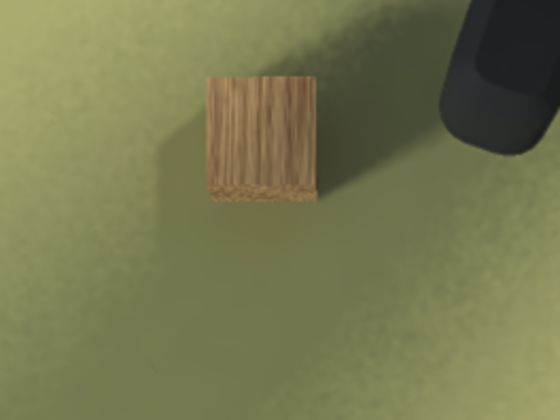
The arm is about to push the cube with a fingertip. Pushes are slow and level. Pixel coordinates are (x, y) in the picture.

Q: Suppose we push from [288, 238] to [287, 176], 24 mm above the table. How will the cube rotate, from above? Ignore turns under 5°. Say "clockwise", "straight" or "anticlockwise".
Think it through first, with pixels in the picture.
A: In the picture, it goes mostly up.
The center of mass is at [262, 140].
The push's line passes right of the center of mass.
Pushing up, right of the center of mass, turns it counterclockwise.
Answer: anticlockwise
